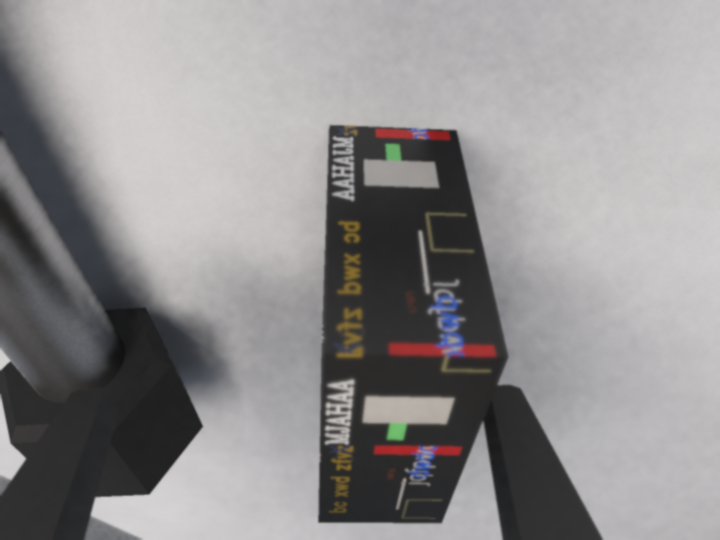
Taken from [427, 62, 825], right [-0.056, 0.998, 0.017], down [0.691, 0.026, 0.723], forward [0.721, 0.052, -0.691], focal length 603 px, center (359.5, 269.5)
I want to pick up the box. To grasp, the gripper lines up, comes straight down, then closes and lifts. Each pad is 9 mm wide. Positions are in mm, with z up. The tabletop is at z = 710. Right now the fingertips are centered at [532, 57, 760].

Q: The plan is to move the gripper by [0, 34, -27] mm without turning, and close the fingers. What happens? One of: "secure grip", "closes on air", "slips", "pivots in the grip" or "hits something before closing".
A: secure grip

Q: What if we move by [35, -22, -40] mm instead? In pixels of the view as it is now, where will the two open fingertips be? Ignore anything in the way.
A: [98, 341] and [359, 339]

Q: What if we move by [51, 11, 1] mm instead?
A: [202, 508] and [487, 504]

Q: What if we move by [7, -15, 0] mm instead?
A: [45, 417] and [404, 413]

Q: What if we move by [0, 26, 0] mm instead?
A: [247, 400] and [613, 397]

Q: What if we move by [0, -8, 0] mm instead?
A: [72, 398] and [446, 394]
